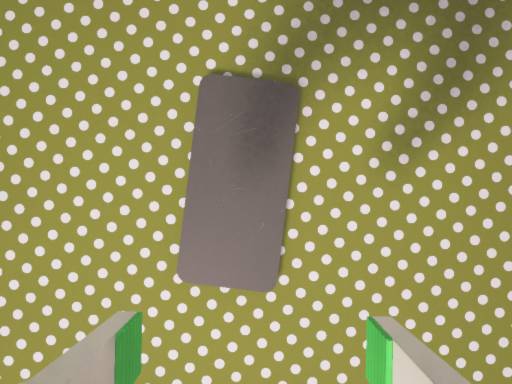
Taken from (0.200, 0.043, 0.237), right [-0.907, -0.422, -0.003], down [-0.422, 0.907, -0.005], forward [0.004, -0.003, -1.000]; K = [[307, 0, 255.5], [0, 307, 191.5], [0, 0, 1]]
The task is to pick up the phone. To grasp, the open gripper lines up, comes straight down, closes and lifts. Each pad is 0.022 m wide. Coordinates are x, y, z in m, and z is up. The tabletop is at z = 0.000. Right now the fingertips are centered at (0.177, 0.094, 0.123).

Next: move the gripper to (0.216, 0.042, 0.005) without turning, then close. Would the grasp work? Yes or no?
Yes
